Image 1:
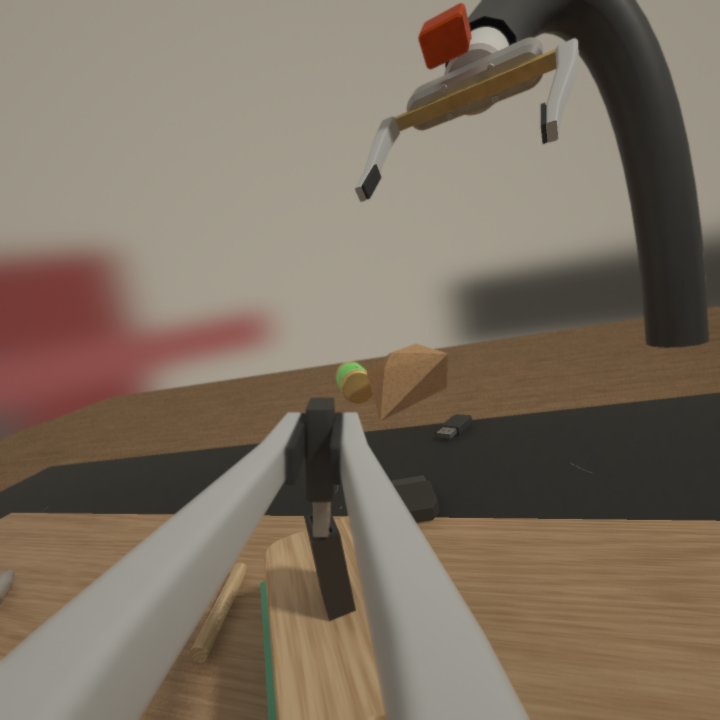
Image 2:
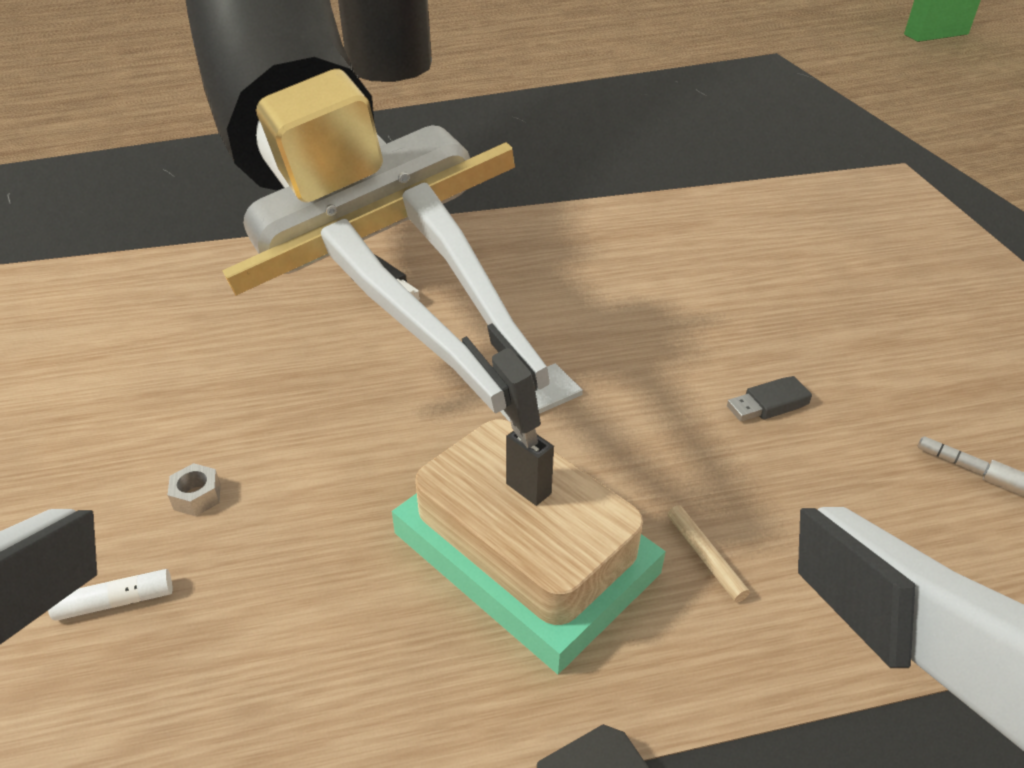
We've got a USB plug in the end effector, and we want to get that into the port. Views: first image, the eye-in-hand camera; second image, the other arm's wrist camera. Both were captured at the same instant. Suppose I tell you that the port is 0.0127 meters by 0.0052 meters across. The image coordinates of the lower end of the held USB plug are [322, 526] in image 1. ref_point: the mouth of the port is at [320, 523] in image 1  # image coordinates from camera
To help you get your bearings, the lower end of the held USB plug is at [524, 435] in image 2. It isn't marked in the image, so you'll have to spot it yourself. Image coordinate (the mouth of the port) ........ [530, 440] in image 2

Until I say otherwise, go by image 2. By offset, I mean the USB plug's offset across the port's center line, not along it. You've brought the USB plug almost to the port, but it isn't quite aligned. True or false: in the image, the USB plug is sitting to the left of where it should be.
True

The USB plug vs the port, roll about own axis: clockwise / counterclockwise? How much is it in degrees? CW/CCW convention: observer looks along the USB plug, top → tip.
16° clockwise

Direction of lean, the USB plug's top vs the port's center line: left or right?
left

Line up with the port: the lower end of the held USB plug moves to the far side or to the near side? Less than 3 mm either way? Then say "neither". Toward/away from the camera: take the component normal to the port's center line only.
neither

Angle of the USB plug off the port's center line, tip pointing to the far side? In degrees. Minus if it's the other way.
8

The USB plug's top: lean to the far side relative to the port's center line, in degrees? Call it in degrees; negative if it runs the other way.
-8

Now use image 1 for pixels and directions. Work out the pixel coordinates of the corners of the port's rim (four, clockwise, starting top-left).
[309, 516], [324, 511], [333, 532], [316, 537]

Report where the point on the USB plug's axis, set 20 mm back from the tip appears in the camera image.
[321, 464]

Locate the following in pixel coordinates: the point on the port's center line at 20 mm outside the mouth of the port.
[308, 465]

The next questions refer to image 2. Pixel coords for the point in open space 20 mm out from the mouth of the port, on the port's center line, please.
[531, 401]

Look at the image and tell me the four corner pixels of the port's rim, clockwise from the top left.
[512, 435], [522, 428], [547, 445], [537, 453]

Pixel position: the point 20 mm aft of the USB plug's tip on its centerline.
[518, 401]

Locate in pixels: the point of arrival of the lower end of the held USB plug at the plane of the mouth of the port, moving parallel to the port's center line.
[524, 437]

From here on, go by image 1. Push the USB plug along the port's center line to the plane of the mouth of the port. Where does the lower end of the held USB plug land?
[322, 528]

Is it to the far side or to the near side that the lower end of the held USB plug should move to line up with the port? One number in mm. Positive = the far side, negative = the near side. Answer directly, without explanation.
2.6

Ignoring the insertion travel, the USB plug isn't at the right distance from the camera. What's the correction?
Move it farther from the camera.

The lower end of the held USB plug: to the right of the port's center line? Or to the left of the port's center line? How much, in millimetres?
0.3 mm right
